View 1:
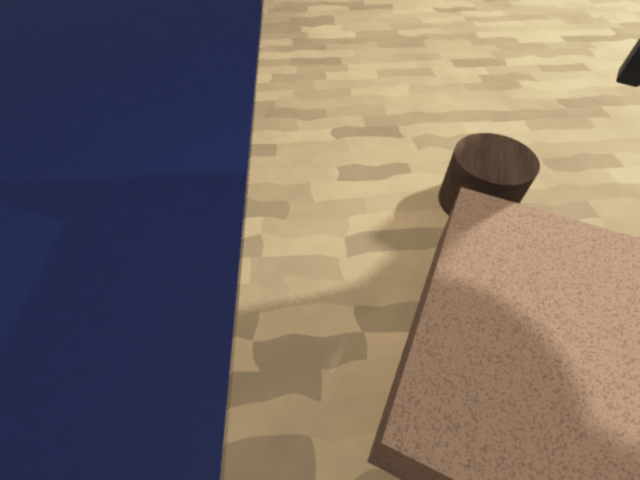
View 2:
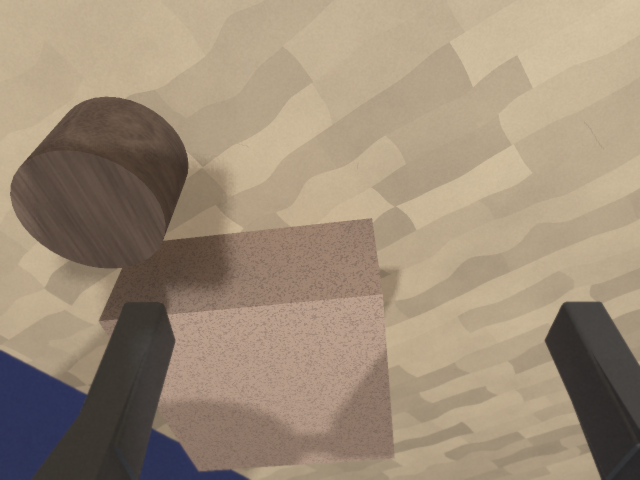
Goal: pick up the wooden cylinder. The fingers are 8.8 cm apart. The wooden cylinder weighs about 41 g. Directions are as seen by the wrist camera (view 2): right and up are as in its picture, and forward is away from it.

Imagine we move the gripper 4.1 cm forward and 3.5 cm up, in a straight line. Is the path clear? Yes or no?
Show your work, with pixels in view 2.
Path of the gripper's tip: [361, 322] to [349, 190]
Height above the table: 9.0 cm to 3.7 cm
Nothing is in the way.
Answer: Yes
